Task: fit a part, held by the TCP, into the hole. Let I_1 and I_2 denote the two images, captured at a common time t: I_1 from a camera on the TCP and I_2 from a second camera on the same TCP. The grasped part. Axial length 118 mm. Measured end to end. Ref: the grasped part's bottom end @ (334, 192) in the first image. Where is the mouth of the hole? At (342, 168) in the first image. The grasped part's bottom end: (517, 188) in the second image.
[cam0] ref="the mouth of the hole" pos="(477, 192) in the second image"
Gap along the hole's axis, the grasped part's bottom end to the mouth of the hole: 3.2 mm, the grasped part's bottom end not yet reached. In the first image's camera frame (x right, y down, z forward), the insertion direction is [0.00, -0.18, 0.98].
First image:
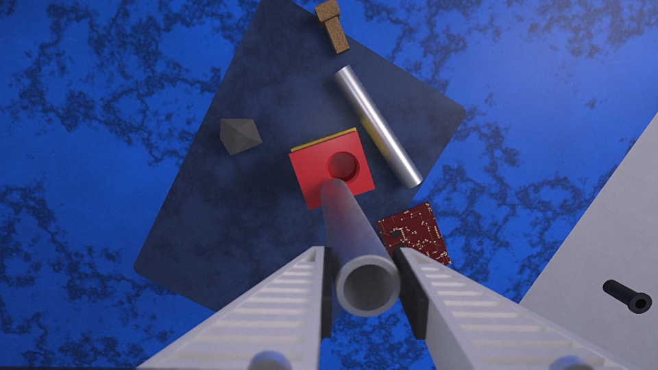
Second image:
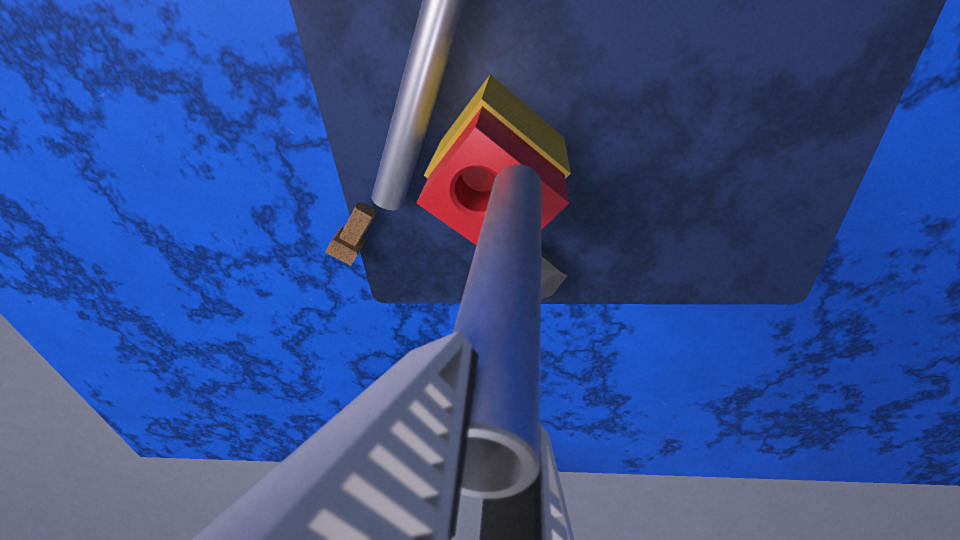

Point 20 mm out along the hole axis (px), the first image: (343, 172)
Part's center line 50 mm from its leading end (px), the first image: (342, 214)
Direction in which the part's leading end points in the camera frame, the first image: [-0.07, -0.19, 0.98]
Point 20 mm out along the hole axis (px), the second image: (472, 216)
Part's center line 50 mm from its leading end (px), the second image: (508, 251)
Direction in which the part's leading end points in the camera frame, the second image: [0.12, -0.52, 0.84]
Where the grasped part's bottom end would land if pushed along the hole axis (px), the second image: (517, 184)
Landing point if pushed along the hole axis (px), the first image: (334, 191)
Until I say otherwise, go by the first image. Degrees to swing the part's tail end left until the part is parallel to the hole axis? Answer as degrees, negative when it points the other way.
4
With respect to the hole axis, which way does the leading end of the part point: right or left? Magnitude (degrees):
Left, 4°
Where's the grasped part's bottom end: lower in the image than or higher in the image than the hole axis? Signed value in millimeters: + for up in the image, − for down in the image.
-15.5
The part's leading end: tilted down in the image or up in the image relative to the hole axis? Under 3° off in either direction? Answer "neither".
neither
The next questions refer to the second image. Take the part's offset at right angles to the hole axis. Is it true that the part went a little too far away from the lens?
No
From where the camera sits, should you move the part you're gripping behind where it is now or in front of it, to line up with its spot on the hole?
Behind
